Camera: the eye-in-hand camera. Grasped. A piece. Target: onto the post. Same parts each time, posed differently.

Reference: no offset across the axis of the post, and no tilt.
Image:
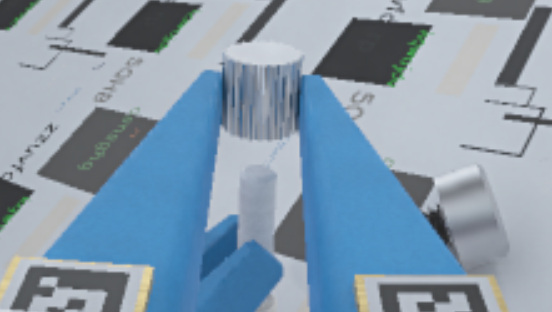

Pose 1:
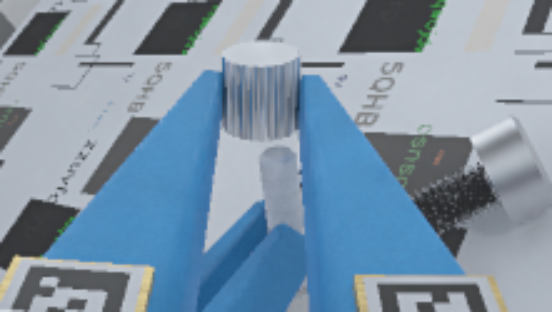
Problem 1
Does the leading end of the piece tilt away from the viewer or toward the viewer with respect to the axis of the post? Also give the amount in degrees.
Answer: 1 degree away

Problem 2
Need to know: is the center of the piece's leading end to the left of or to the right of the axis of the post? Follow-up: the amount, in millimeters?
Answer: 3 mm left

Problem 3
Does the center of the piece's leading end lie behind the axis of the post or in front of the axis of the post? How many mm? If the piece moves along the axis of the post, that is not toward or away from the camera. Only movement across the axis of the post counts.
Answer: 2 mm behind

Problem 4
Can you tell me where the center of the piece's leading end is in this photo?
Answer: (261, 125)

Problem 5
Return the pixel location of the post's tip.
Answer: (276, 151)

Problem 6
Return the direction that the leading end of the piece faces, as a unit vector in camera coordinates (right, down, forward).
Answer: [0.00, 0.95, 0.31]

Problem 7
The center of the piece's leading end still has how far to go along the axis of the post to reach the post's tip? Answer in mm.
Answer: 6 mm

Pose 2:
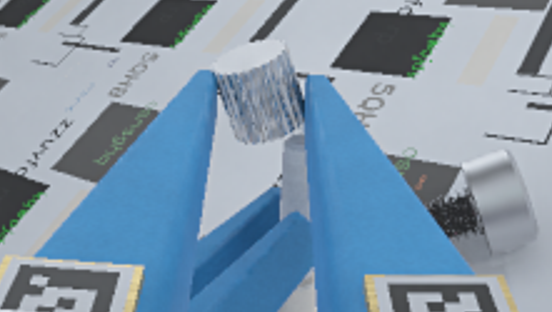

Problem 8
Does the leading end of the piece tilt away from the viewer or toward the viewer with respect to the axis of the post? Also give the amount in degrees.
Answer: 4 degrees away

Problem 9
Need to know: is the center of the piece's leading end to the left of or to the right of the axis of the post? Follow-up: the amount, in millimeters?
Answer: 7 mm left

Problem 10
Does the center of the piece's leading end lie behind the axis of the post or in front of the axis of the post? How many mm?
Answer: 0 mm

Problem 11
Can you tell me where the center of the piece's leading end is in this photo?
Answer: (271, 124)

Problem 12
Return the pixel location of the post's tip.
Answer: (302, 139)

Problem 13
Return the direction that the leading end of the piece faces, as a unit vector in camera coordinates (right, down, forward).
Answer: [0.29, 0.90, 0.33]

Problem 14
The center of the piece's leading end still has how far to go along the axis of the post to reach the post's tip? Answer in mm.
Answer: 3 mm

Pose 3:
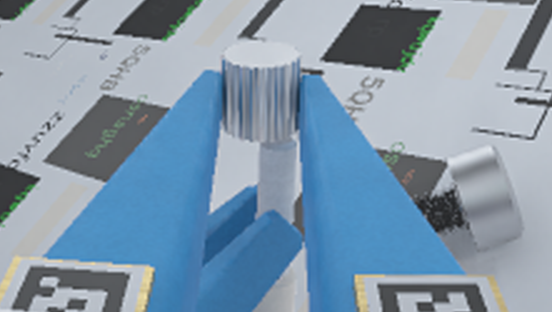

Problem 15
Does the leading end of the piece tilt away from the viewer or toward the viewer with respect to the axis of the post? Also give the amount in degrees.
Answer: 2 degrees away

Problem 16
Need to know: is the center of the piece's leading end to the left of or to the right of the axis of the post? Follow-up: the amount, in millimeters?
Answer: 4 mm left

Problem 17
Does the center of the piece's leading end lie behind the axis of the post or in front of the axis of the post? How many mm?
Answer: 0 mm

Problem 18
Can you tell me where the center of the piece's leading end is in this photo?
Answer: (261, 125)

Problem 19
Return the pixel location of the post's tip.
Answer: (278, 138)

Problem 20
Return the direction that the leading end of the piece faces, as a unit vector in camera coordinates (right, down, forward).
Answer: [-0.01, 0.94, 0.33]

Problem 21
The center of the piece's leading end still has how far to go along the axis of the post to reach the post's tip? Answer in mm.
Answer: 3 mm

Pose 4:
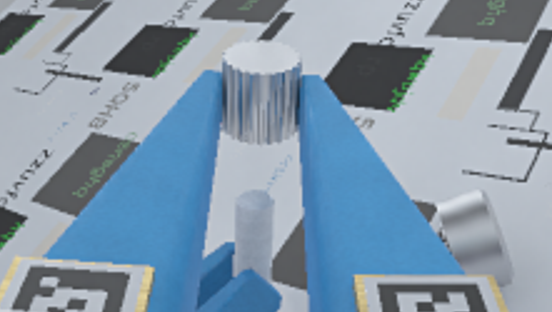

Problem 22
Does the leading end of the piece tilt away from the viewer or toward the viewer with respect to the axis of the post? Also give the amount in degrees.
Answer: 9 degrees away

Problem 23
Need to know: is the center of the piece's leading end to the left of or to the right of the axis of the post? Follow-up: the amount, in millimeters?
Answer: 0 mm

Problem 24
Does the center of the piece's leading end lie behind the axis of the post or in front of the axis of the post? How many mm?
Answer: 10 mm behind

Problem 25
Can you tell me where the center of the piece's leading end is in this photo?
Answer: (260, 125)

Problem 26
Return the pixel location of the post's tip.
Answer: (255, 196)

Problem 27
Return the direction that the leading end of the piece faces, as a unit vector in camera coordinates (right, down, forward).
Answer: [-0.04, 0.91, 0.41]

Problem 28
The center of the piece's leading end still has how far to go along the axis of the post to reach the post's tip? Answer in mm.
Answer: 13 mm
